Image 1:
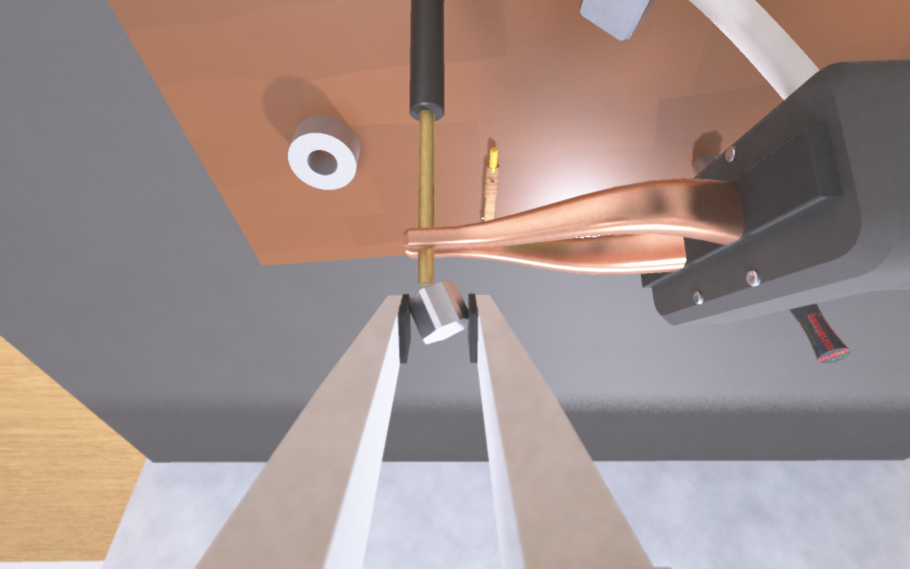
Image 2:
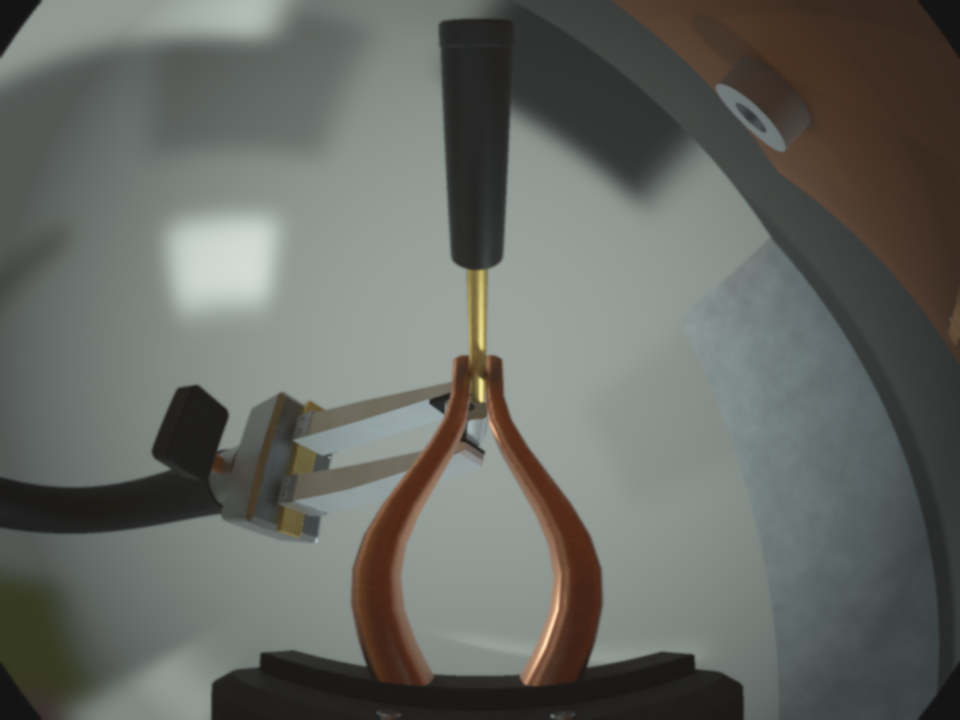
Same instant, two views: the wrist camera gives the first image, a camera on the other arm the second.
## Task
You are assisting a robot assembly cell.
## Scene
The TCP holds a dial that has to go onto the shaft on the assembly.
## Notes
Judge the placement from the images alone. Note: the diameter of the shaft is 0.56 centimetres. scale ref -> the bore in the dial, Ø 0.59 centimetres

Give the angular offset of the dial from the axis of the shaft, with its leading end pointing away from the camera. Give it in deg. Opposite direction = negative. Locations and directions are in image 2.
+23.8

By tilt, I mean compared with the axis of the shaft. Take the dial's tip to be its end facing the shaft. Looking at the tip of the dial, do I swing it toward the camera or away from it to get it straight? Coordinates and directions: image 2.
Toward

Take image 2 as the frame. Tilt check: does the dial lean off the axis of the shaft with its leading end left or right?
right

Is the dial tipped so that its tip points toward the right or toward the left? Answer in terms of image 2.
Its tip points toward the right.

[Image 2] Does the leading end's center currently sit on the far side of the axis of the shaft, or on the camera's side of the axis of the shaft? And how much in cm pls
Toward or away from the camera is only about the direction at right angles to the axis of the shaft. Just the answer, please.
camera's side, 0.2 cm

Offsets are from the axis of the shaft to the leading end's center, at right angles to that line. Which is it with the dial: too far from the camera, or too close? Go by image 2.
Too close to the camera, 2 mm.

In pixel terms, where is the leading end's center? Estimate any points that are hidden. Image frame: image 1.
(430, 293)

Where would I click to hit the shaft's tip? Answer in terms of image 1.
(426, 283)

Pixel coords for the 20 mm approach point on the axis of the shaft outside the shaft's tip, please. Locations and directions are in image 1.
(425, 341)

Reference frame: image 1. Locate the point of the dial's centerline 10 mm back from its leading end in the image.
(442, 319)

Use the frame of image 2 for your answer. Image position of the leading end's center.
(467, 406)

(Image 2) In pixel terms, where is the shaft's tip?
(477, 397)

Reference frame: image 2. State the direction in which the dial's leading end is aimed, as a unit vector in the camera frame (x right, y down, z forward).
[0.12, -0.88, -0.46]

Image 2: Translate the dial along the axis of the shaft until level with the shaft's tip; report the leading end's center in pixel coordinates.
(467, 401)

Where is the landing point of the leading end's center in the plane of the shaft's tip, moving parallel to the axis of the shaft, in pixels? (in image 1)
(430, 281)
